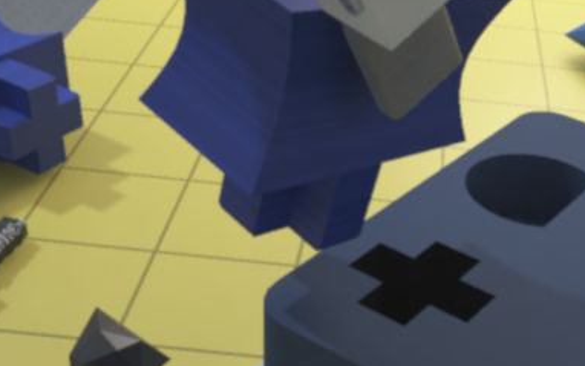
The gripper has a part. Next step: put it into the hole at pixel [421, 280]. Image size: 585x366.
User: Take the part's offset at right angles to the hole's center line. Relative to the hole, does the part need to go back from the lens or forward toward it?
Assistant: Forward toward the lens, 3.2 mm.
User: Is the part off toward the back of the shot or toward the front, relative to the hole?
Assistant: Toward the back
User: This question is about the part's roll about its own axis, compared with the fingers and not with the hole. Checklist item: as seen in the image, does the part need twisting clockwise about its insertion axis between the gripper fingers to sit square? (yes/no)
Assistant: Yes
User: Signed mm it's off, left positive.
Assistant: 28.8 mm
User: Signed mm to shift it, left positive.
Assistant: -28.8 mm
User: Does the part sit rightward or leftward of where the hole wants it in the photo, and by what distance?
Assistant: Leftward, 28.8 mm
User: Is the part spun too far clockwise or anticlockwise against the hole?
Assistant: clockwise
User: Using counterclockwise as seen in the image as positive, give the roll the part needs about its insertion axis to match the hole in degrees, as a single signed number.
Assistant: 10
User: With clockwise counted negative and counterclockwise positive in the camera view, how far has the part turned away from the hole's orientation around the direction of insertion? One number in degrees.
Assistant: -10°
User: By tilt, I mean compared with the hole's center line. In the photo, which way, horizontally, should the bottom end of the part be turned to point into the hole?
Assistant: Right
